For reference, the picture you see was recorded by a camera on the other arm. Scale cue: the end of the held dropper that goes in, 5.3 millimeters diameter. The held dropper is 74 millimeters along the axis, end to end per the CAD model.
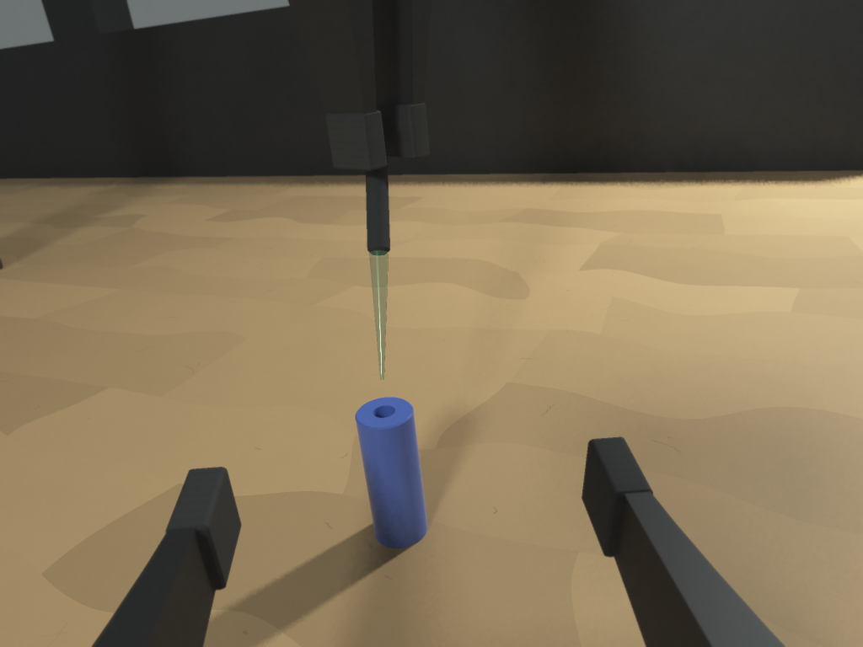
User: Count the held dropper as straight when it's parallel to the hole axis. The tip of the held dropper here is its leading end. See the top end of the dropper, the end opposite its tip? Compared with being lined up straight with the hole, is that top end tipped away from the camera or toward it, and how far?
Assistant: Away from the camera, 34 degrees.
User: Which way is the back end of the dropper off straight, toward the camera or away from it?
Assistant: Away from the camera, by 34°.
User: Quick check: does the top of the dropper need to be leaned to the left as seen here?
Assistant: Yes.
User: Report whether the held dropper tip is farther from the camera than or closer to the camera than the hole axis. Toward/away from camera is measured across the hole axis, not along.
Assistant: farther
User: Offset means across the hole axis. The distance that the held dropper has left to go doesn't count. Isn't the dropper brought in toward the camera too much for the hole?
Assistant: No
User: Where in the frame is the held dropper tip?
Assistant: [382, 379]
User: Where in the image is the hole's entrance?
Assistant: [384, 411]
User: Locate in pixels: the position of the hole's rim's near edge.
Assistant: [385, 417]
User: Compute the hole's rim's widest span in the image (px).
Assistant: 23
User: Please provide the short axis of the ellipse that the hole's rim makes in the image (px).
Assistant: 12
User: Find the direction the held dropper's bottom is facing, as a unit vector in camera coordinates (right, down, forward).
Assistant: [0.04, 0.98, -0.18]
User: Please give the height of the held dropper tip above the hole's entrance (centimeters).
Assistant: 0.88
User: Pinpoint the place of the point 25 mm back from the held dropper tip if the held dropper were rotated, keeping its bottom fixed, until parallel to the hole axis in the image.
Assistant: [369, 291]
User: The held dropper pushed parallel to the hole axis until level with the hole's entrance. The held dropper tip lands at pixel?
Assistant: [386, 408]
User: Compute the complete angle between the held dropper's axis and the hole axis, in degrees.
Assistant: 35
